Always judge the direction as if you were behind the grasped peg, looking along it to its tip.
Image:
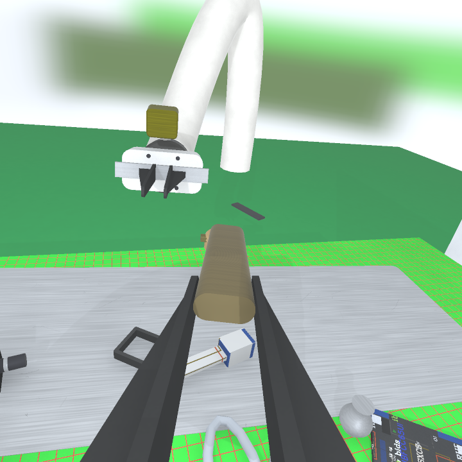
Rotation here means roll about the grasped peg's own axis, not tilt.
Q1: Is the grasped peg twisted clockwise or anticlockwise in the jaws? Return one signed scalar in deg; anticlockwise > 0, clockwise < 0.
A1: -7
